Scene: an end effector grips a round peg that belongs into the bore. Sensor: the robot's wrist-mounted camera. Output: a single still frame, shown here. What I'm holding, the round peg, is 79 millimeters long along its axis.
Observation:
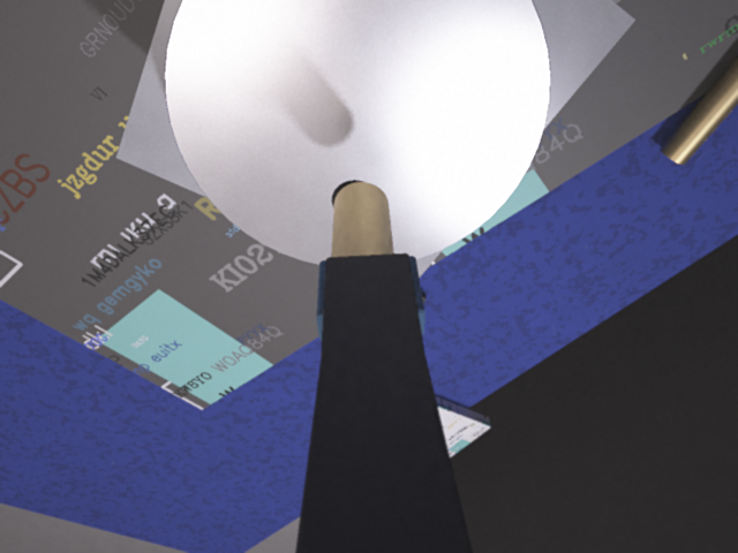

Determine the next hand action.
Shift the round peg 2.3 mm left and 17.0 mm to the far side. Then guide it straight in.
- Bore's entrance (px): x=354, y=200
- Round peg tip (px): x=361, y=206
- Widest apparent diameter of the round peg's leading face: 55 px
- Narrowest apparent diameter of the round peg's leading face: 47 px
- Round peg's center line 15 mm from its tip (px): x=362, y=232
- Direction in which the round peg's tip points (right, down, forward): [-0.03, -0.62, 0.79]
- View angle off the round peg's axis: 31 degrees
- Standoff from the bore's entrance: 31.7 mm
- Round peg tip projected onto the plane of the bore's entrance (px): x=359, y=160
